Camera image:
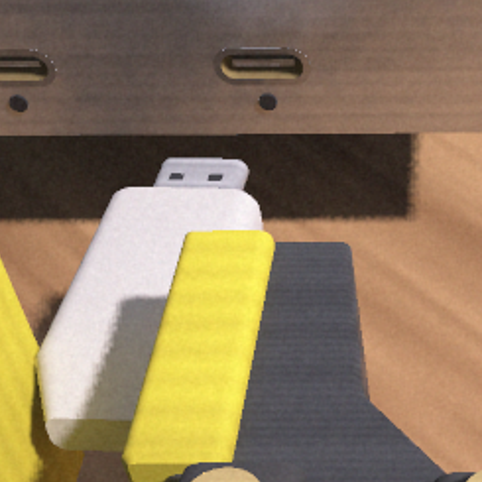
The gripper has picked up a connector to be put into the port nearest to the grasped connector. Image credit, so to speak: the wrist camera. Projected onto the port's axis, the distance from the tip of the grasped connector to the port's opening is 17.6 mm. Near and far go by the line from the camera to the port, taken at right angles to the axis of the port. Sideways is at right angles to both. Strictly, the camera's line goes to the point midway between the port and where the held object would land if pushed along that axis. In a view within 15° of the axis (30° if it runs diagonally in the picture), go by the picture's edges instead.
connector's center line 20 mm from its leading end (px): [152, 307]
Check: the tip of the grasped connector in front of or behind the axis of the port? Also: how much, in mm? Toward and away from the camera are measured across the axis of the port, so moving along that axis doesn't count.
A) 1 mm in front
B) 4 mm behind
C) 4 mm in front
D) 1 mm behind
D
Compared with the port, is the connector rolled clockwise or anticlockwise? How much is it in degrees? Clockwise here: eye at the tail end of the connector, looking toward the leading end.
0°
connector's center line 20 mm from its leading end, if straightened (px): [164, 313]
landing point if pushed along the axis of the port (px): [234, 67]
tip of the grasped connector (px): [206, 167]
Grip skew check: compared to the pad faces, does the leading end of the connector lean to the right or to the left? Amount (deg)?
right, 3°
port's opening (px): [262, 66]
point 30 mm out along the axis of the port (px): [215, 252]
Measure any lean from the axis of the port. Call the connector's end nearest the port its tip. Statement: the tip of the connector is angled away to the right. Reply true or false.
true
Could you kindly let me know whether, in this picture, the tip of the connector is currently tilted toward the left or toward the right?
The tip is tilted toward the right.
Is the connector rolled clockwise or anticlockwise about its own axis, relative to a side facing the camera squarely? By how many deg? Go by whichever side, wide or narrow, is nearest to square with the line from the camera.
anticlockwise, 27°
